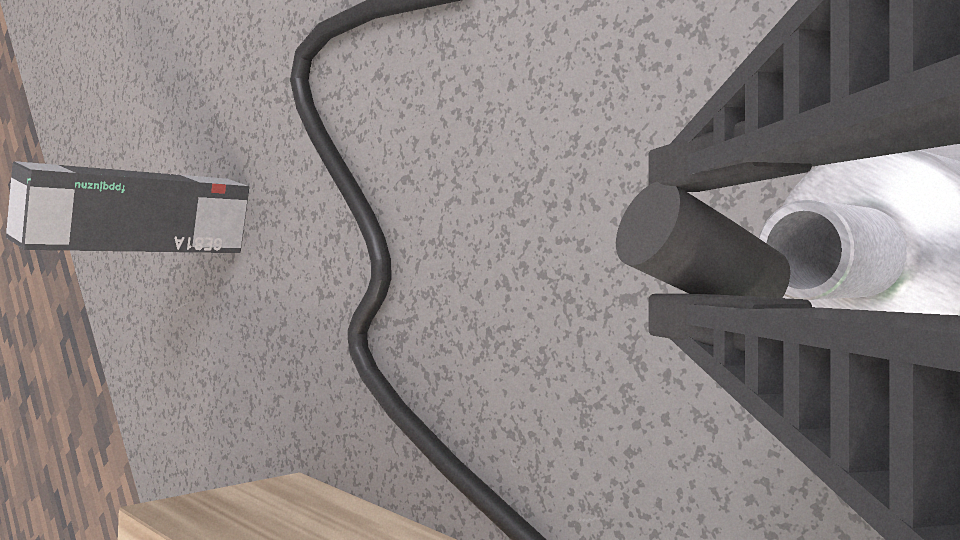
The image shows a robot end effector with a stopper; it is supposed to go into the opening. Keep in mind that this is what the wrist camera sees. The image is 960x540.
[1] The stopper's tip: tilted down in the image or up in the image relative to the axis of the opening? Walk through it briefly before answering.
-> Tip at [760, 284]
20 mm back along its center line: [658, 228]
If it were straight, that would be at [687, 286]
The difference has a component of 57.9 px up in the image
At about 7.55 px/mm, that's 57.9 / 7.55 = 7.7 mm
Its back end leans asin(7.7 / 20) = 23° that way, so its tip points down in the image
Answer: down

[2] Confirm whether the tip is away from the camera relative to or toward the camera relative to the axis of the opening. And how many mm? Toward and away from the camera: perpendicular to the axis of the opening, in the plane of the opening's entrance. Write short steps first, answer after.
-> Tip at [760, 284], opening at [802, 250]
Gap along the axis ≈ 15.0 mm
Pushed straight in, it lands at [805, 283]
Its miss has a component of 3.2 px toward the camera
Scale that way ≈ 6.17 px/mm
Offset = 3.2 / 6.17 = 0.5 mm
Answer: toward, 0.5 mm

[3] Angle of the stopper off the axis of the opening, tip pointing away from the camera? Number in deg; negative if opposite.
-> -20

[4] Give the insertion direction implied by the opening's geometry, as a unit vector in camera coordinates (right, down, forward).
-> [0.70, 0.00, 0.72]

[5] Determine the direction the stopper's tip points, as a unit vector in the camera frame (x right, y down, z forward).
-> [0.83, 0.39, 0.41]

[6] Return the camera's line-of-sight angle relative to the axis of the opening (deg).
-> 24°
